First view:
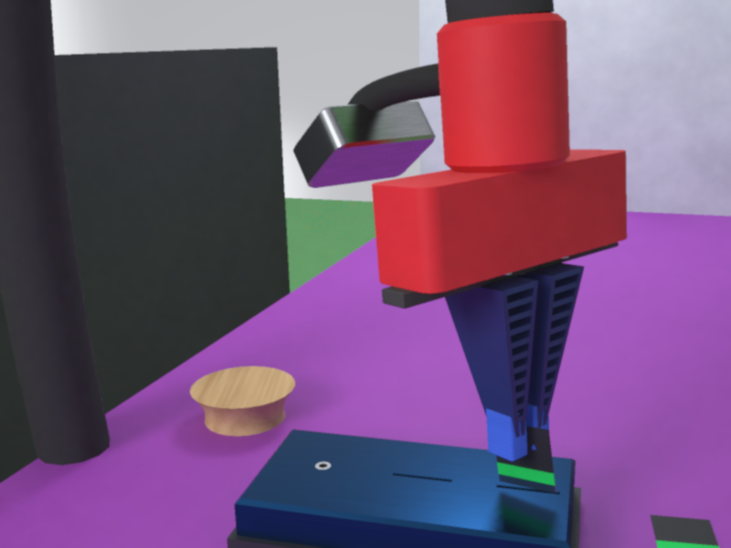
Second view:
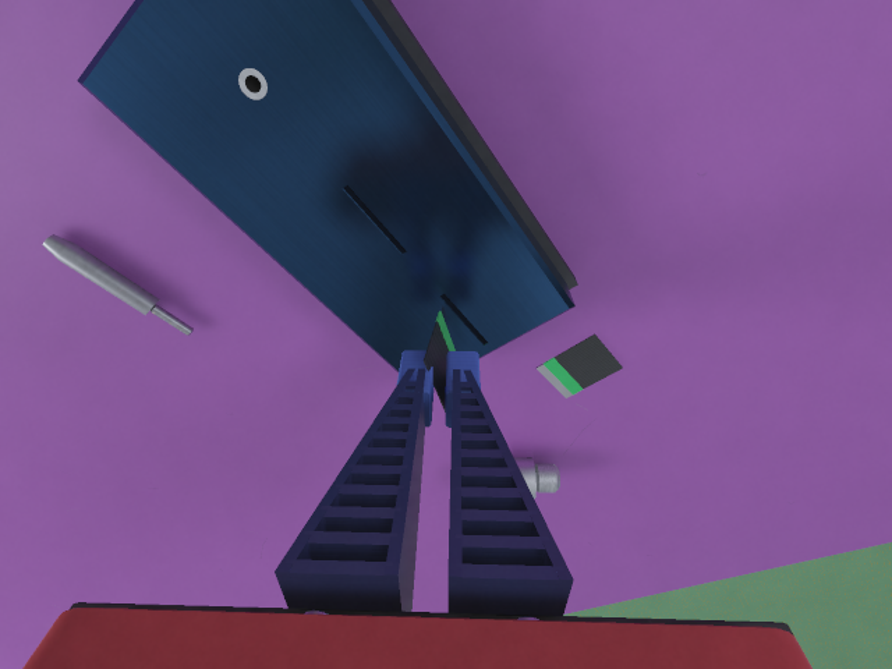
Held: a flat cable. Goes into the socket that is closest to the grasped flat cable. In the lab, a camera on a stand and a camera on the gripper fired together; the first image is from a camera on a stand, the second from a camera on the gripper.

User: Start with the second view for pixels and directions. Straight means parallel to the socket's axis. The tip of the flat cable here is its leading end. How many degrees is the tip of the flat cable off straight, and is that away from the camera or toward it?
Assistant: 2.7°, away from the camera
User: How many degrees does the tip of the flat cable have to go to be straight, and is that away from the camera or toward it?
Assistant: 2.7°, toward the camera
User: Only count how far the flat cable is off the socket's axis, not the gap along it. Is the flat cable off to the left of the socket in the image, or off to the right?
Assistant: It's off to the left.
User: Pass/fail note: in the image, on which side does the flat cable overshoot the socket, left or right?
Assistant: Left
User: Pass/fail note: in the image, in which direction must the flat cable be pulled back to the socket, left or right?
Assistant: Right
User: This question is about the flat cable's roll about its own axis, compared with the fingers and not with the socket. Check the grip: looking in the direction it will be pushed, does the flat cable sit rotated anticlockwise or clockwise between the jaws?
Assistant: It sits rotated anticlockwise between the jaws.
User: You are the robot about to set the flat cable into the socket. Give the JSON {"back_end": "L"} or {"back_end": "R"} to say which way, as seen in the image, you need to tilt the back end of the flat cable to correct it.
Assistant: {"back_end": "R"}
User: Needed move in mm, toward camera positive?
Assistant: 3 mm
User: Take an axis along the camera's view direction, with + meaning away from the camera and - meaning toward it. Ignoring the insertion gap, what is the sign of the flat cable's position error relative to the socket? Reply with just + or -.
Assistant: +
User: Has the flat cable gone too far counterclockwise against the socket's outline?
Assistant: No
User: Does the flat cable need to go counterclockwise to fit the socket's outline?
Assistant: Yes
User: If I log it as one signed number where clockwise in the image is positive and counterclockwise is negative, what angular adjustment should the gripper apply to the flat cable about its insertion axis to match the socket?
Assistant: -19.0°
